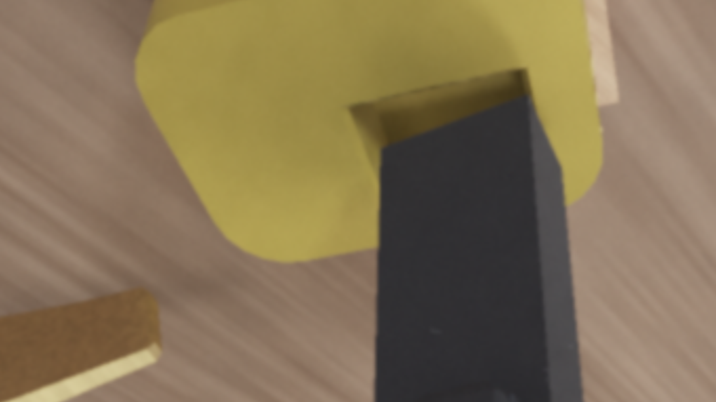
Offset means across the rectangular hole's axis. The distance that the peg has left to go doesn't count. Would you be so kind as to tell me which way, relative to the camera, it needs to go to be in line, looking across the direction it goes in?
Away from the camera

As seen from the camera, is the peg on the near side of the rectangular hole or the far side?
near

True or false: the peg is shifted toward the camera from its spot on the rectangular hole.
True

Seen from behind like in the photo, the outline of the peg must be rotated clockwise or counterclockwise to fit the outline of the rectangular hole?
clockwise

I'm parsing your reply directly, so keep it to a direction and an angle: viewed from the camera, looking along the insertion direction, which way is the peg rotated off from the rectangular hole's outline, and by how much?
counterclockwise 10°

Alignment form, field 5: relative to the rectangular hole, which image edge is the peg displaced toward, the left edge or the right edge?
Right edge

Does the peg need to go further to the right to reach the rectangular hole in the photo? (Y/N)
N

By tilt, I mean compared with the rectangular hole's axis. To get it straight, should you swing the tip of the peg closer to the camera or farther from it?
farther

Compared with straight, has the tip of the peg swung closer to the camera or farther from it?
closer

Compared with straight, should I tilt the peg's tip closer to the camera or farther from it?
Farther from the camera.
